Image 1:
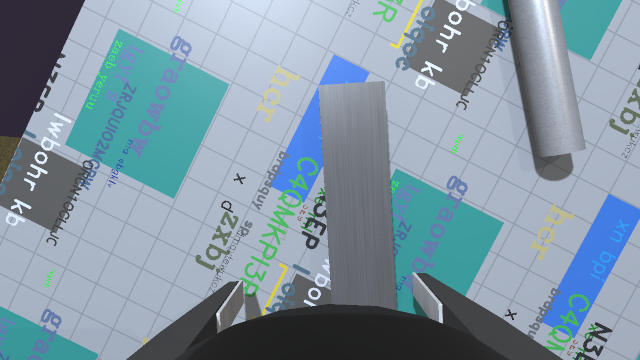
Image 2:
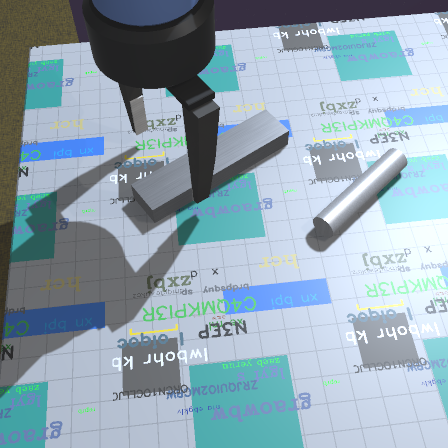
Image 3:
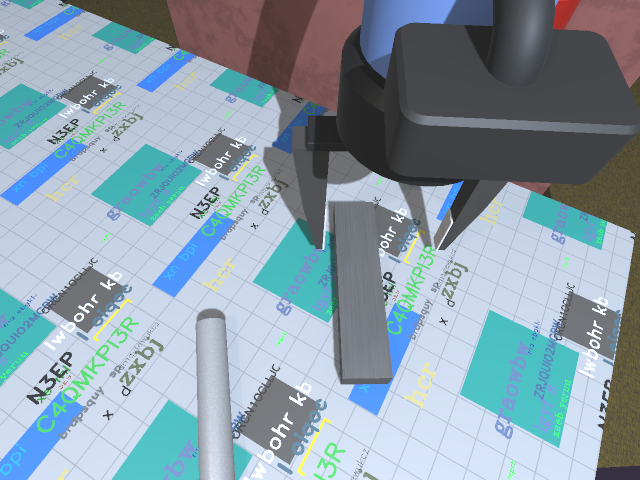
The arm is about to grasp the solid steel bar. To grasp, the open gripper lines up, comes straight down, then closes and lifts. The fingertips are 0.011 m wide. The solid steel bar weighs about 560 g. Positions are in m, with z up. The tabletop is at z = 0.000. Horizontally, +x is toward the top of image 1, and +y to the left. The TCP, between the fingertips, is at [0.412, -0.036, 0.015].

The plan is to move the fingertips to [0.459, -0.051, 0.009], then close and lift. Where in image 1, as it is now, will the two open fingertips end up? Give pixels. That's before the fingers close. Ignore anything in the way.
[276, 195] and [442, 188]

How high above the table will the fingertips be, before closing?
0.009 m

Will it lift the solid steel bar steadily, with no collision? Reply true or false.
true

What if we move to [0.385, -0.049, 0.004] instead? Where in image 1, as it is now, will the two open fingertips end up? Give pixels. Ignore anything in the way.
[273, 335] and [431, 328]
